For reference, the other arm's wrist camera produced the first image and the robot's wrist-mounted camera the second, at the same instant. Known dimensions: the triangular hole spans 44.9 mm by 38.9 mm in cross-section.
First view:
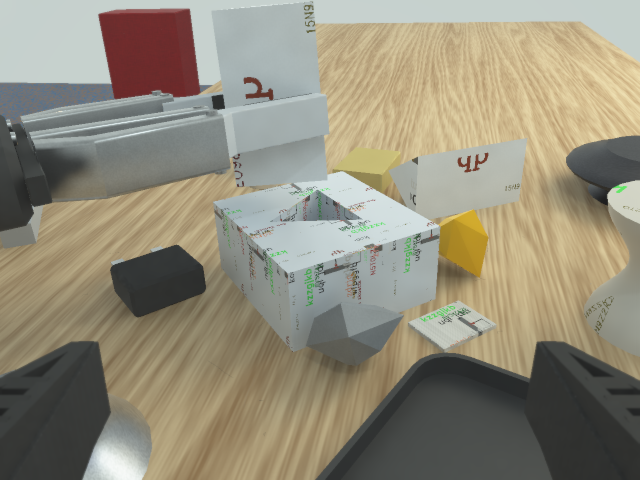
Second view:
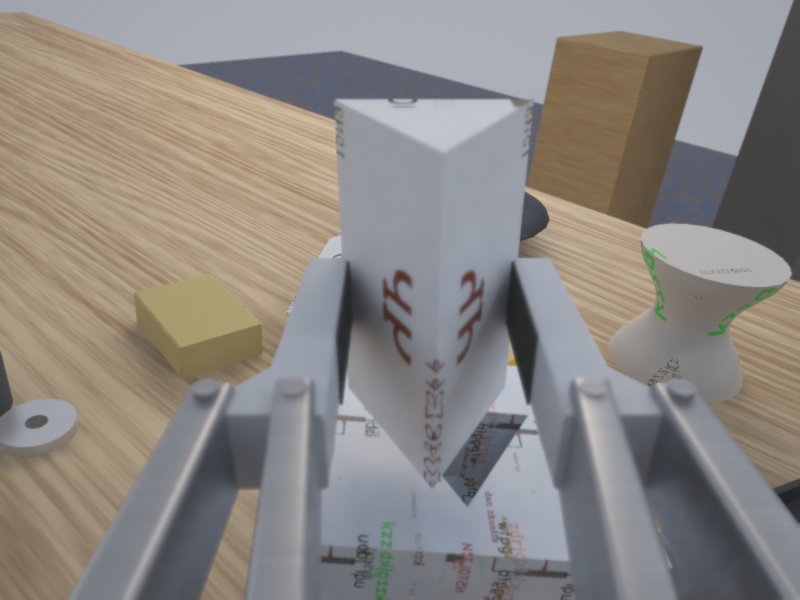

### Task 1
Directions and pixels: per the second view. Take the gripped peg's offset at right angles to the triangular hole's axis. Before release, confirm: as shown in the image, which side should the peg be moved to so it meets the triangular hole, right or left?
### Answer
Right
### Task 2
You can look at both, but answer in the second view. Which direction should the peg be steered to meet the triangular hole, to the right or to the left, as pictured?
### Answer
It should be steered to the right.
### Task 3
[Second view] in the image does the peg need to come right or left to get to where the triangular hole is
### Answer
right
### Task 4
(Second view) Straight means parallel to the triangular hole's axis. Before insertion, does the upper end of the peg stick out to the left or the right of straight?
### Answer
left
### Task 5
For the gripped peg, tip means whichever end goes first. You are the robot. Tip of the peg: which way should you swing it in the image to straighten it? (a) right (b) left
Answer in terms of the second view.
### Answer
b
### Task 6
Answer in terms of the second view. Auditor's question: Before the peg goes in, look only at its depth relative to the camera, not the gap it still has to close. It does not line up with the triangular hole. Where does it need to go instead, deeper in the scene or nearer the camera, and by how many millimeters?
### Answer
Deeper in the scene, 13.3 mm
